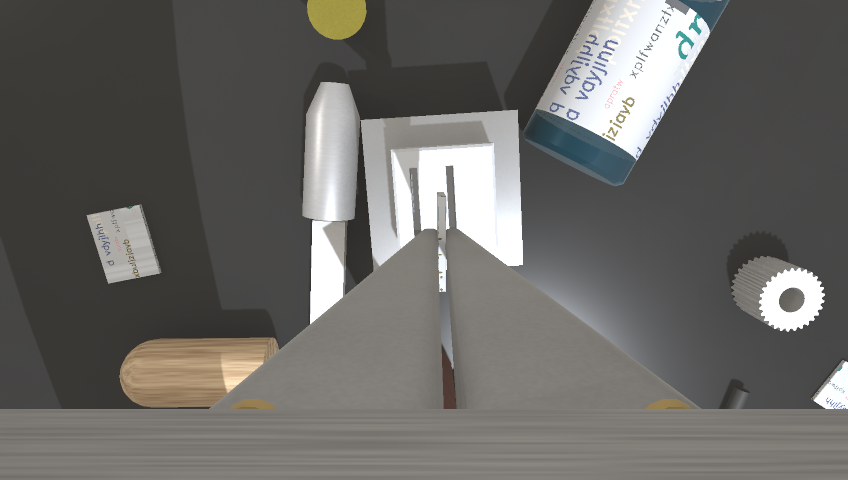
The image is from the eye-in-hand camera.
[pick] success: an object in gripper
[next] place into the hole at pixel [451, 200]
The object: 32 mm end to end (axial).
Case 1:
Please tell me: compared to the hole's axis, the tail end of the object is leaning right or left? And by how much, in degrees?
0.9° left
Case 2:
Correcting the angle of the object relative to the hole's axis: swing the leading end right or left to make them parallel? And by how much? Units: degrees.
0.9° left
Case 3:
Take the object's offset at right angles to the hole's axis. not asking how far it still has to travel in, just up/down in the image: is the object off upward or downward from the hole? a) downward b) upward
a
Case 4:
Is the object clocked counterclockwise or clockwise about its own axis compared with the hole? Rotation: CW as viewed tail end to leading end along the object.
clockwise
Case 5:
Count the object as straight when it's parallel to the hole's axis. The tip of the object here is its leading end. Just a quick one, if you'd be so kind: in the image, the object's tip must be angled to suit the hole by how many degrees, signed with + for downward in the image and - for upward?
-4.8°
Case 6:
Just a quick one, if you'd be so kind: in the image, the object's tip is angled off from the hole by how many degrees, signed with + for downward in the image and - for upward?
+4.8°
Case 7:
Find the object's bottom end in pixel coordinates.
[440, 231]
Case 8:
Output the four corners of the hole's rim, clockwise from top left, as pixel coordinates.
[445, 166], [453, 165], [457, 233], [449, 234]
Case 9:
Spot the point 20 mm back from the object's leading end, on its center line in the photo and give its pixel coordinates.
[441, 239]
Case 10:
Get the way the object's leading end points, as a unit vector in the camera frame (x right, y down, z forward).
[0.00, -0.11, 0.99]
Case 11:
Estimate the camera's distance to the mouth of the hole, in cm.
20.7 cm
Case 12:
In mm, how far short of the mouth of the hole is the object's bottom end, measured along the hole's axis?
Unclear from nearly end-on: roughly 14 to 35 mm. A look from the side would settle it.
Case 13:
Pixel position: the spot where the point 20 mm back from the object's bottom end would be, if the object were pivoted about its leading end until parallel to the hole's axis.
[442, 245]
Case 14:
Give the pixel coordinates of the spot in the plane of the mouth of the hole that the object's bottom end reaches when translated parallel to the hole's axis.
[437, 215]
